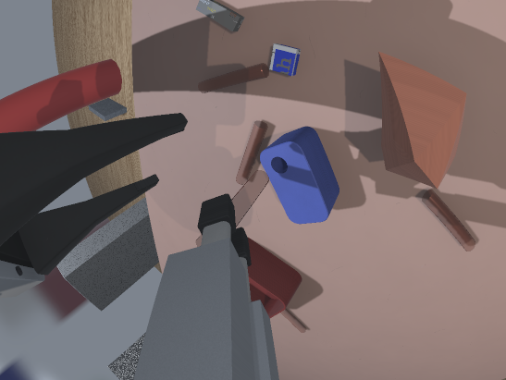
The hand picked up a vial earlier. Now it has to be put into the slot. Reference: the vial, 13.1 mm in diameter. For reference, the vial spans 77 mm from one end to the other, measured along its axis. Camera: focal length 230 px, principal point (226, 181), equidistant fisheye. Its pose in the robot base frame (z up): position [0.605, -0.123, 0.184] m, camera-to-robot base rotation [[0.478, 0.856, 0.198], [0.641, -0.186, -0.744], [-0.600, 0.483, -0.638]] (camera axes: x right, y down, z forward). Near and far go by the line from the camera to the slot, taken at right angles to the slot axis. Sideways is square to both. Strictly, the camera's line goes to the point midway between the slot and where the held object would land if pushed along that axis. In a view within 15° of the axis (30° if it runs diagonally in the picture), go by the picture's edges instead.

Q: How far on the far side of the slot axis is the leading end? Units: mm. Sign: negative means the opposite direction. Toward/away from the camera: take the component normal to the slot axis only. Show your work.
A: Leading end at (261, 176), slot at (279, 165)
Gap along the axis ≈ 16.0 mm
Pushed straight in, it lands at (271, 167)
Its miss has a component of 7.2 px farther from the camera
Scale that way ≈ 0.97 px/mm
Offset = 7.2 / 0.97 = 7.4 mm
Answer: 7.4
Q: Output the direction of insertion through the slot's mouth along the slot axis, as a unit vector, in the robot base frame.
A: [0.00, 0.00, -1.00]
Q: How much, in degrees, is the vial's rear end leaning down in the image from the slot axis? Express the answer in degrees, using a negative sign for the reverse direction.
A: 5
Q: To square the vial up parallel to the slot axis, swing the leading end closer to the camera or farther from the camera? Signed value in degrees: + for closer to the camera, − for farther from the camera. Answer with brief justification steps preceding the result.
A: Leading end at (261, 176)
30 mm back along its center line: (244, 198)
If it were straight, that would be at (239, 197)
The difference has a component of 2.5 px closer to the camera
At about 0.95 px/mm, that's 2.5 / 0.95 = 2.6 mm
Its rear end leans asin(2.6 / 30) = 5° that way, so its leading end points farther from the camera
Answer: 5
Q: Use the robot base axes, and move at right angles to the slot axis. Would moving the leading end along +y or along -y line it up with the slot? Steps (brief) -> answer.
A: Move down in the image ≈ 3.0 mm, along [0.92, 0.38, 0.00]
Move farther from the camera ≈ -7.5 mm, along [0.38, -0.92, 0.00]
y: 3.0 × 0.38 + -7.5 × -0.92 = 8.0 mm
Answer: +y
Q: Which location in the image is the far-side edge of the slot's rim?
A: (274, 170)
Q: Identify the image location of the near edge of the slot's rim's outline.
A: (284, 160)
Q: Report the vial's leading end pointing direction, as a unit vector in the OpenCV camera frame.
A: [0.49, -0.50, 0.71]
